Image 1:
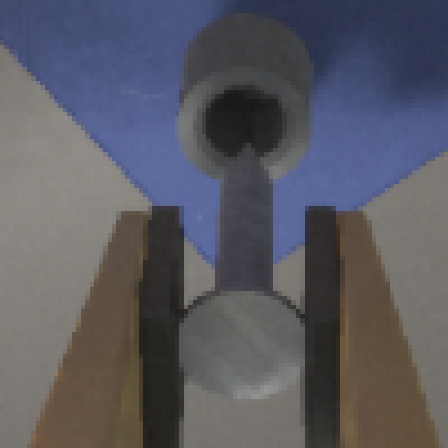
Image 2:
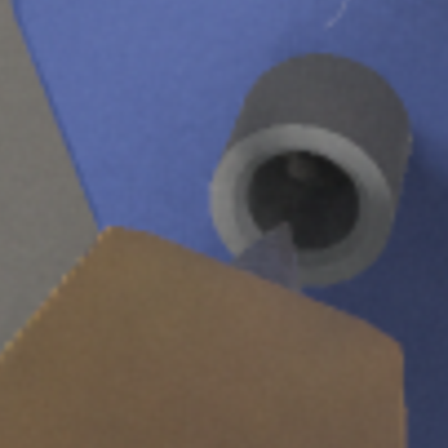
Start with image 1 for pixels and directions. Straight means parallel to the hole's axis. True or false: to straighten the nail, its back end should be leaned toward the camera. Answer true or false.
true
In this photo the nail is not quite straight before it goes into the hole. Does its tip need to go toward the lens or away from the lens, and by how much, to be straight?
Away from the lens, 1.7°
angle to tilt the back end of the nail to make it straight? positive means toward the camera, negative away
+1.7°
